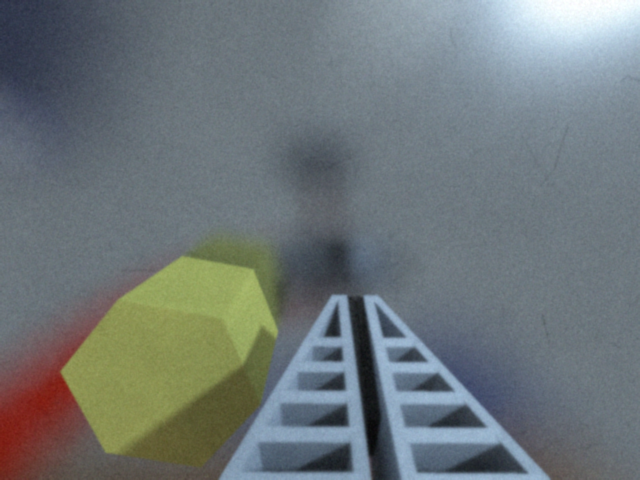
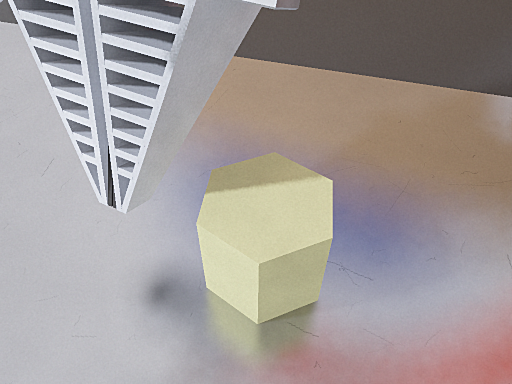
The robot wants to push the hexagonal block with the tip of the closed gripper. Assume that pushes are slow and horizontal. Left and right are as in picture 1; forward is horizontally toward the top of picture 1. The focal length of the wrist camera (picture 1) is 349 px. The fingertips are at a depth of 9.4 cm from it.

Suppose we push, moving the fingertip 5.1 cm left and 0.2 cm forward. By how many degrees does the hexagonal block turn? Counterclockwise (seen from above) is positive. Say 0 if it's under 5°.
35
